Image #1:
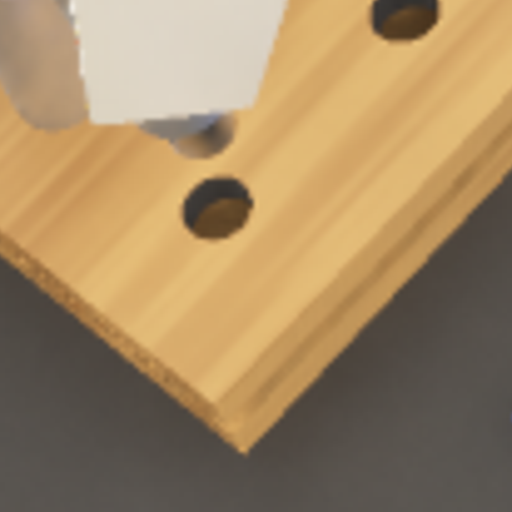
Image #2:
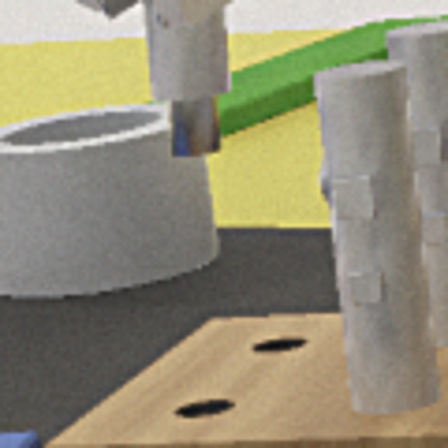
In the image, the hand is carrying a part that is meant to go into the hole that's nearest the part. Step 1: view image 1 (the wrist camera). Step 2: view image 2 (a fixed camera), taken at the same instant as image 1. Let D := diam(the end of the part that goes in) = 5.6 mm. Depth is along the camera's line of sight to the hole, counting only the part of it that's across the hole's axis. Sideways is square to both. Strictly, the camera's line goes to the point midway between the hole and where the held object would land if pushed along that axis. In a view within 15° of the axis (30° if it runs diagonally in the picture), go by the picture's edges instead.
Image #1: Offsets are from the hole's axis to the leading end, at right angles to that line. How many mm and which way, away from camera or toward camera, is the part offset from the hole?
6.8 mm toward the camera.
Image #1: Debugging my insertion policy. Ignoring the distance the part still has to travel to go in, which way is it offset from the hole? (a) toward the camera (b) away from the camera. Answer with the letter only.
a
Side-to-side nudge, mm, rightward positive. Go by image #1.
-1.9 mm
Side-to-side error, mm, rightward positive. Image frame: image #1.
1.9 mm
